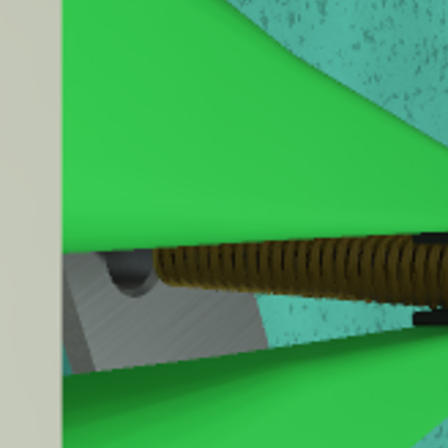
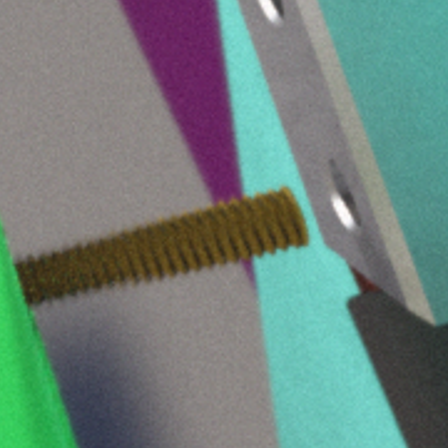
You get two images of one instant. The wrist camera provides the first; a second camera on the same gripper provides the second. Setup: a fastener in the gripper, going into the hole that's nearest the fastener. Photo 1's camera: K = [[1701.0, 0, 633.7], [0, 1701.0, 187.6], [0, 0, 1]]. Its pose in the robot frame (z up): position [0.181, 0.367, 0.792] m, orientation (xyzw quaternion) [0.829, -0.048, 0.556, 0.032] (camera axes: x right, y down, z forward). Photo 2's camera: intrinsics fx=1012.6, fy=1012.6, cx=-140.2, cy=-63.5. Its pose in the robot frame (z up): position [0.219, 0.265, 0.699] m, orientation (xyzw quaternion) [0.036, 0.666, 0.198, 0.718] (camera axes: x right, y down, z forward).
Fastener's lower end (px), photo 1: [172, 251]
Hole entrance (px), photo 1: [136, 250]
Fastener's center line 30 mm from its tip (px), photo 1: [407, 268]
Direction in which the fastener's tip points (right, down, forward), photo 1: [-0.93, -0.05, 0.38]
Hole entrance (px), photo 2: [340, 194]
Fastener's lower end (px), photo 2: [297, 215]
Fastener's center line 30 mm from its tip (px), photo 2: [63, 273]
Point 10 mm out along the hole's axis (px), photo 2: [262, 217]
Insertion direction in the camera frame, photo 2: [0.94, -0.32, -0.11]
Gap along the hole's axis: 6.1 mm
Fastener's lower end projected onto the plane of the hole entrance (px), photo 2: [345, 201]
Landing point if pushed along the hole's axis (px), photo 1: [127, 250]
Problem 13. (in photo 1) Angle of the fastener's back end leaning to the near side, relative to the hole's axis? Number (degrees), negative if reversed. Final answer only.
-0.2
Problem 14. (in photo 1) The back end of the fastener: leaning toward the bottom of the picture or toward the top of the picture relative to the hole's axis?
Down
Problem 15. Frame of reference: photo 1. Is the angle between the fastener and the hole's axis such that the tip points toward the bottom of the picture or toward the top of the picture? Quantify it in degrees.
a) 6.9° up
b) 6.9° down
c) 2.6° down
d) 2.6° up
d
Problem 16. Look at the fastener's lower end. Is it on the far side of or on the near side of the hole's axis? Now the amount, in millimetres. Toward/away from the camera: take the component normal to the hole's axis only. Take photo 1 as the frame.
Near side, 1.5 mm
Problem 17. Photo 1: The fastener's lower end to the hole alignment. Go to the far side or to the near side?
Far side
